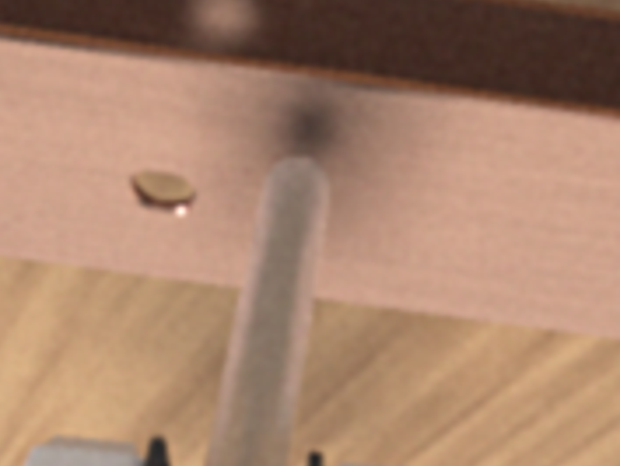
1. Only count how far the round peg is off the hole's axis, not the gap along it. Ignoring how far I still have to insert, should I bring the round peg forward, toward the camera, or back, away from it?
I should bring it back.
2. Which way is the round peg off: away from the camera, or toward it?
toward
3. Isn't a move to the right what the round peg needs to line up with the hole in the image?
No
